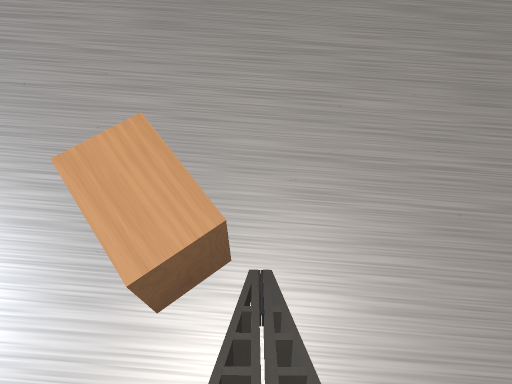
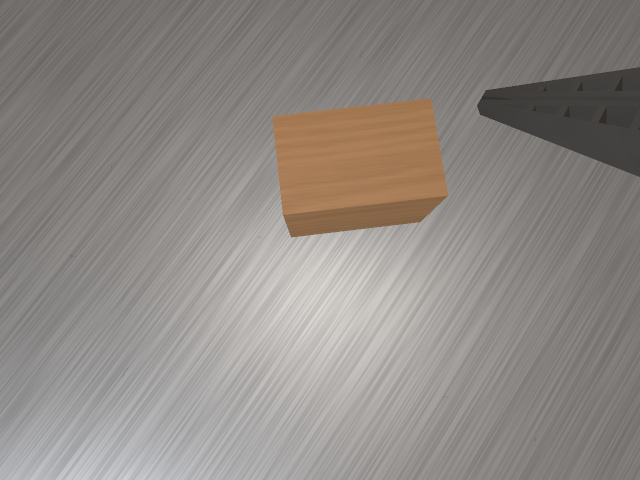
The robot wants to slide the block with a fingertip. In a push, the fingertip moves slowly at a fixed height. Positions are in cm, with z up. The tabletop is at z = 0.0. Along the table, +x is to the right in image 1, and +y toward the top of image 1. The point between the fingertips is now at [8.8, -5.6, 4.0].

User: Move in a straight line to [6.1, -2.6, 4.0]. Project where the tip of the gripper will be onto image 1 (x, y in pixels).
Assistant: [189, 196]

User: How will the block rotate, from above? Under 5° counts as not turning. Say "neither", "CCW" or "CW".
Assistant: CCW
